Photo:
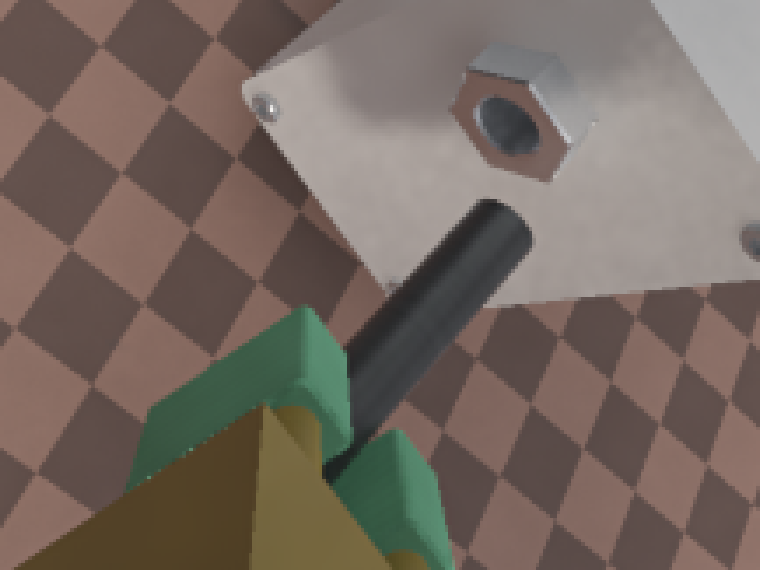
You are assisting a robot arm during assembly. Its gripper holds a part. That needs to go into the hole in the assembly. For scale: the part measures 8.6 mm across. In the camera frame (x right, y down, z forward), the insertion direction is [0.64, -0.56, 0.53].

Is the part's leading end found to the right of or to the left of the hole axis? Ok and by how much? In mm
8 mm right
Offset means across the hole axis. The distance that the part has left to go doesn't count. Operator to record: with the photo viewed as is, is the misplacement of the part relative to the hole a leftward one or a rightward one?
Rightward
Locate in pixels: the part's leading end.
(502, 227)
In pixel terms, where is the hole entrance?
(507, 127)
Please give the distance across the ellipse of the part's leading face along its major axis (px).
74
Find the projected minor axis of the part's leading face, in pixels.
41
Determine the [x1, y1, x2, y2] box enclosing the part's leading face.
[472, 198, 533, 255]
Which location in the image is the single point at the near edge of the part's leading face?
(517, 212)
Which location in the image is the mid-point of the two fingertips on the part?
(292, 444)
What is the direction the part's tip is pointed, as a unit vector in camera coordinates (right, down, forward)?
[0.64, -0.56, 0.53]
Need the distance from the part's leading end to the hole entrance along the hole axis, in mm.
14
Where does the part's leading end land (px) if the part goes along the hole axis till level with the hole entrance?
(561, 160)
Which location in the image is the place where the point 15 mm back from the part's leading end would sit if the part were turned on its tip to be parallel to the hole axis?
(429, 310)
